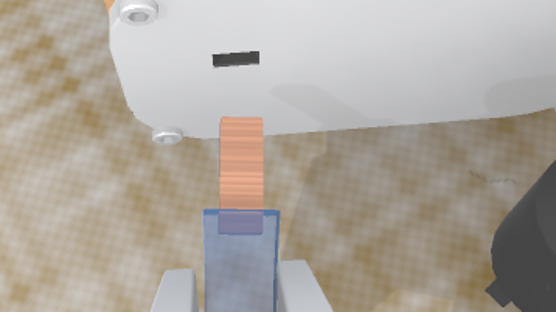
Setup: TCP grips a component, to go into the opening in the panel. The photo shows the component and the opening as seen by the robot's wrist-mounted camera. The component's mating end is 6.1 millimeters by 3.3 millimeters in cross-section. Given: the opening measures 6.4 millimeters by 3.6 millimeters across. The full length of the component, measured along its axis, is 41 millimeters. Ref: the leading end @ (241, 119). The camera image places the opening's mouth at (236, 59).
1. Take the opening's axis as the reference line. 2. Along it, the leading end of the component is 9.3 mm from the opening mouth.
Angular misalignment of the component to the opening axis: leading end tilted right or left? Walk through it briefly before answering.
Leading end at (241, 119)
20 mm back along its center line: (240, 258)
If it were straight, that would be at (252, 253)
The difference has a component of 13.1 px left
At about 7.23 px/mm, that's 13.1 / 7.23 = 1.8 mm
Its rear end leans asin(1.8 / 20) = 5° that way, so its leading end points right
Answer: Right
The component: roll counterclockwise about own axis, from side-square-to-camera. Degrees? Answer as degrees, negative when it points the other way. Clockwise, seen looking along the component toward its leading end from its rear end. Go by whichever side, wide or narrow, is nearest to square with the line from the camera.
-4
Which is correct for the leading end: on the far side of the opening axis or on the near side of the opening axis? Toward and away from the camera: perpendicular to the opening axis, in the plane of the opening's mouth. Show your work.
Leading end at (241, 119), opening at (236, 59)
Gap along the axis ≈ 9.3 mm
Pushed straight in, it lands at (236, 64)
Its miss has a component of 4.8 px to the far side
Scale that way ≈ 3.1 px/mm
Offset = 4.8 / 3.1 = 1.5 mm
Answer: Far side
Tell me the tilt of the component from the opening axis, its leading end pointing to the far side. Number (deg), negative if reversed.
-11
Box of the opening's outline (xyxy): [214, 52, 257, 66]
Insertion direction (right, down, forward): [-0.07, -0.88, 0.46]
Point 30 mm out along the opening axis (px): (253, 255)
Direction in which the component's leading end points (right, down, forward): [0.01, -0.96, 0.28]
